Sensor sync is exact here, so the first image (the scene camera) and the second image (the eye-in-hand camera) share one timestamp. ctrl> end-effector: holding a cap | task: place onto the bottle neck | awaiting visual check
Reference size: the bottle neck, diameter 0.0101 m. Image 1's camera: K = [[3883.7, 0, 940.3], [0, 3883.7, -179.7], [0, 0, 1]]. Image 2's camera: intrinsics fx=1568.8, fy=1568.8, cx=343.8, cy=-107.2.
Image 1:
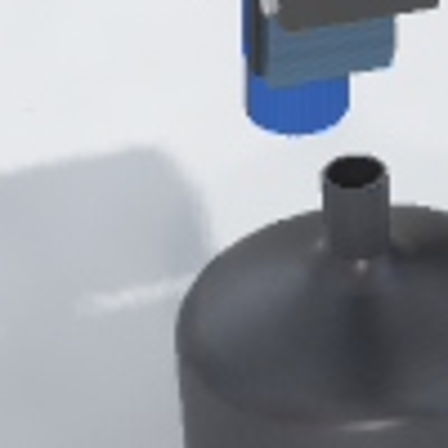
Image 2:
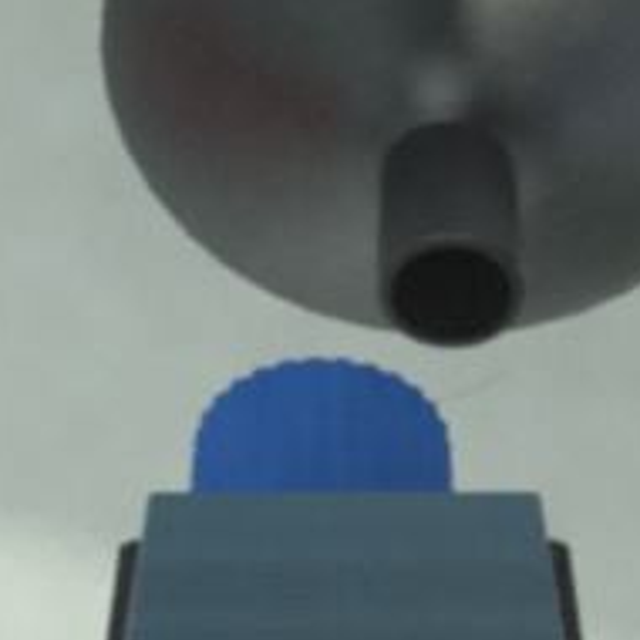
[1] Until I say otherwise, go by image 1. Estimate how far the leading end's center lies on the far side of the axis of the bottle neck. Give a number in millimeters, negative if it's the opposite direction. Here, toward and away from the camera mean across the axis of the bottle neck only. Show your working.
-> Image 1: leading end at x=296, y=105, bottle neck at x=354, y=172
Image 2: leading end at x=322, y=447, bottle neck at x=451, y=294
Let g be the gap along the axis, d the offset away from image 1's camera, and s the offset to the right in image 1
s ≈ -7.8 mm
In image 1 it looks 10.5 mm out along the axis: 0.82 g + 0.57 d = 10.5
In image 2 it looks 8.7 mm out along the axis: 0.67 g - 0.72 d + 0.2 s = 8.7
Solving: g = 13.8 mm, d = -1.4 mm
Answer: -1.4

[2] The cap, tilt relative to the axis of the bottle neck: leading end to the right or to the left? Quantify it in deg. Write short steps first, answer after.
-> Leading end at x=296, y=105
10 mm back along its center line: x=295, y=50
If it were straight, that would be at x=292, y=48
The difference has a component of 3.4 px to the right
At about 6.94 px/mm, that's 3.4 / 6.94 = 0.5 mm
Its back end leans asin(0.5 / 10) = 3° that way, so its leading end points to the left
Answer: 3 deg left

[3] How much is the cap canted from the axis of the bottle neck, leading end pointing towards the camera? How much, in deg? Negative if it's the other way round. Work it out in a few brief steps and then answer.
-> If it were straight, the cap would be seen about 56° from end-on
It's seen about 54° from end-on
Its back end leans 56 - 54 = 2° nearer to the camera, so its leading end points further from the camera
Answer: -2
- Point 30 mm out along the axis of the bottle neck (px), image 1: x=343, y=3
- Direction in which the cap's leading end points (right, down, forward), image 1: [-0.08, 0.85, 0.52]
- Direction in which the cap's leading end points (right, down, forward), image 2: [0.00, -0.51, 0.86]
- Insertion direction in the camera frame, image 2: [0.04, -0.46, 0.89]
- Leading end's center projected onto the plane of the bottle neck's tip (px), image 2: x=333, y=288
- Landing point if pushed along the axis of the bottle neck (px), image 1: x=302, y=182
